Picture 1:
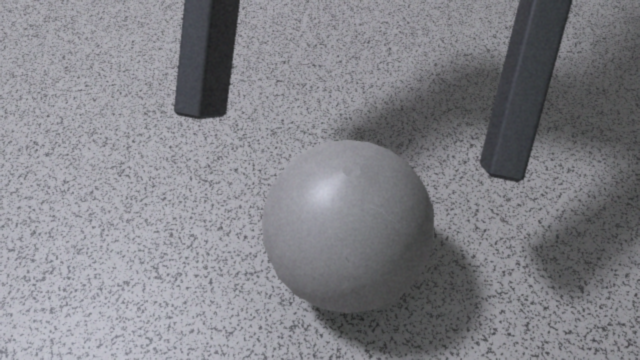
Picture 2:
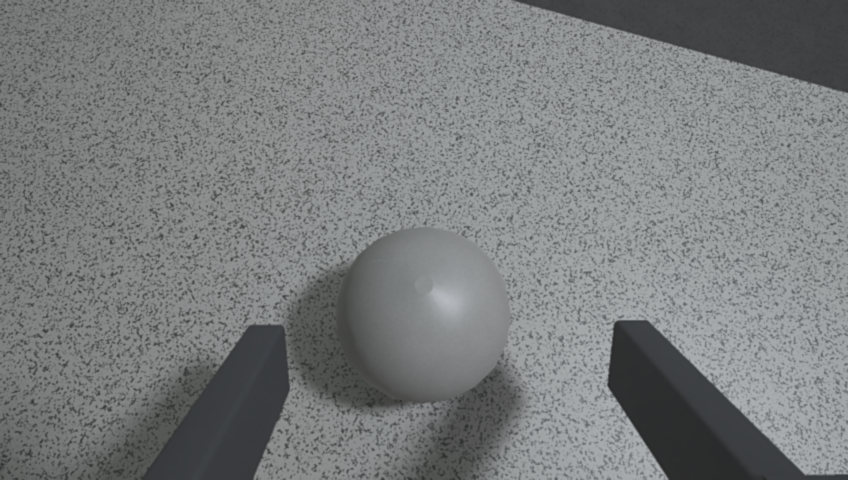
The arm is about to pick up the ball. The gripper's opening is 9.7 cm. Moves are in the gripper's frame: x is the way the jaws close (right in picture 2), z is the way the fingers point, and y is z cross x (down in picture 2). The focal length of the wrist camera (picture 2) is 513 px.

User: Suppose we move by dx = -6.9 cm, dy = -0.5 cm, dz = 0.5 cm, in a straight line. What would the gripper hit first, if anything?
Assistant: The ball
